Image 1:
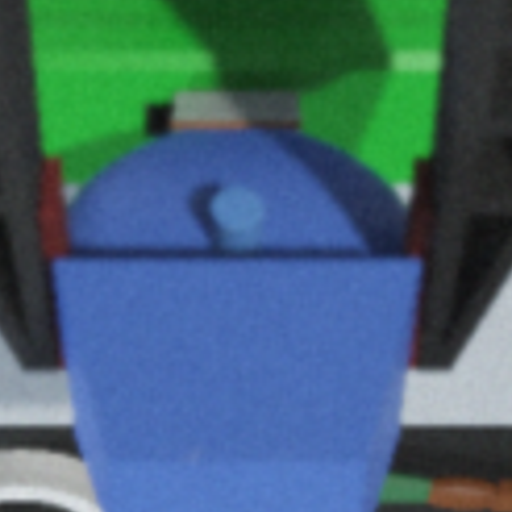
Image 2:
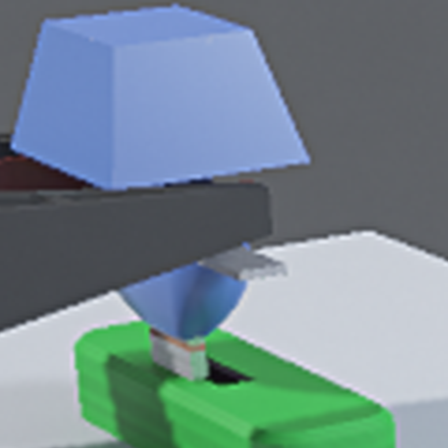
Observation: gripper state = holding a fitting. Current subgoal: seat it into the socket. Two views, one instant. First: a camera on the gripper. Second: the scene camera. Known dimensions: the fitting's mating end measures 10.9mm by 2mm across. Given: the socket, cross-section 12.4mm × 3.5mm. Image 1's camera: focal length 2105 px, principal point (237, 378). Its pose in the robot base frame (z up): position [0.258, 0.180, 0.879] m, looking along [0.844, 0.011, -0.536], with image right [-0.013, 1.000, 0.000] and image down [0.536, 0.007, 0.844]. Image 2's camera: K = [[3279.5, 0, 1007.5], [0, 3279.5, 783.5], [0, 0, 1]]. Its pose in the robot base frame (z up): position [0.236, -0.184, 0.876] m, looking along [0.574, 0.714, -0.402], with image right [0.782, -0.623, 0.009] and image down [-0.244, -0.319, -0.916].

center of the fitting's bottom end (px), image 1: (237, 97)
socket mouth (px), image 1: (220, 119)
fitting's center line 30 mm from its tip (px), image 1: (237, 389)
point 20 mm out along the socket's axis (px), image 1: (219, 305)
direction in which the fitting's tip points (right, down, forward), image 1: [0.00, -0.84, 0.54]
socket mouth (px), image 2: (212, 370)
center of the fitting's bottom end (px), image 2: (179, 369)
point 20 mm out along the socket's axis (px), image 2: (197, 210)
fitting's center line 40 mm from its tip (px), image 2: (148, 39)
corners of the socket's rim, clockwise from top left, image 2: (176, 362), (202, 357), (249, 380), (223, 385)
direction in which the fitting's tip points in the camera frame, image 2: [-0.01, 0.92, 0.40]
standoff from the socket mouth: 0.5 mm
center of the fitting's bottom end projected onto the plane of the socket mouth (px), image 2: (180, 373)
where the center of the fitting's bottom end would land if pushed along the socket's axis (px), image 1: (237, 92)
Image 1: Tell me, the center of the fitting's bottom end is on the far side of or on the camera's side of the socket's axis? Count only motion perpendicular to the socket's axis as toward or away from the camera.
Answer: camera's side
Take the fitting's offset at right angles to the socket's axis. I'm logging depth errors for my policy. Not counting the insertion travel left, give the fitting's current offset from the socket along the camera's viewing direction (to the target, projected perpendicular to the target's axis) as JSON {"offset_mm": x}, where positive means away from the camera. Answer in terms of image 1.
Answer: {"offset_mm": -3.6}
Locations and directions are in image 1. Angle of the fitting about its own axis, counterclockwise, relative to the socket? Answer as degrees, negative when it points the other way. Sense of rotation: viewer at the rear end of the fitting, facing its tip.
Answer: 0
